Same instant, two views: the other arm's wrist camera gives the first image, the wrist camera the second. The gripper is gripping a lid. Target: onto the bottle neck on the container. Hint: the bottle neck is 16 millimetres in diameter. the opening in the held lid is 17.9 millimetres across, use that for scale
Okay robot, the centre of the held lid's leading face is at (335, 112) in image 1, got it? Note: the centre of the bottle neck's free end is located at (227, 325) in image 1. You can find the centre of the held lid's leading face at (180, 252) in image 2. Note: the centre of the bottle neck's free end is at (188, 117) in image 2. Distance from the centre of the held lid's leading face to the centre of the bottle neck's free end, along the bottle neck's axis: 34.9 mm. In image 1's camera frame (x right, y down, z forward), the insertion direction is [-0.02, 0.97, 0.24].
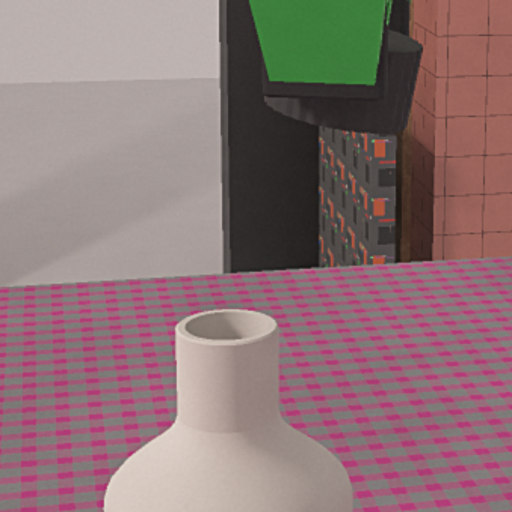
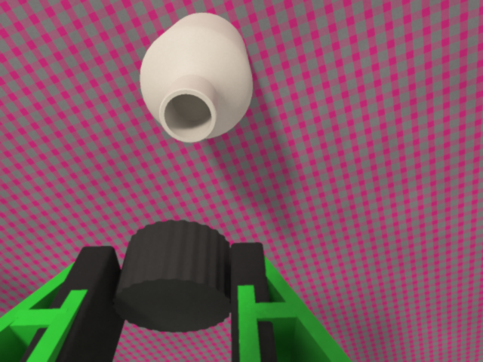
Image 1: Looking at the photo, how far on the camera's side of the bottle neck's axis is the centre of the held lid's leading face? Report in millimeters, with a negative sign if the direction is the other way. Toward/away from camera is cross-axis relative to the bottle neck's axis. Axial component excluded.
2.6
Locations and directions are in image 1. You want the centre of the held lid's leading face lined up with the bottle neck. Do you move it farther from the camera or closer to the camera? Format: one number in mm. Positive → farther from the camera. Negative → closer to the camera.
2.6
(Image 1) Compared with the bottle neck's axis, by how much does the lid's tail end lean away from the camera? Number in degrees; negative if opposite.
-2
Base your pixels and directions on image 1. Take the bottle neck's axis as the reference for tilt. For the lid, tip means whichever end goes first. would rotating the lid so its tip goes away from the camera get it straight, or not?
no
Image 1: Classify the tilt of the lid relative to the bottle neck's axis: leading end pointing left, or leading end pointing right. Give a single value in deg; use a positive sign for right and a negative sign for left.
-11
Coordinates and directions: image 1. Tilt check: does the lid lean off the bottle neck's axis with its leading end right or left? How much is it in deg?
11° left
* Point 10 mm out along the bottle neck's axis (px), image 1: (226, 265)
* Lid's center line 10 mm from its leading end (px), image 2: (175, 296)
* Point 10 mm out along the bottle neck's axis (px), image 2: (183, 131)
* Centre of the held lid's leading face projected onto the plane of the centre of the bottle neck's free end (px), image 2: (195, 169)
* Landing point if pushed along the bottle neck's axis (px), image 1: (335, 329)
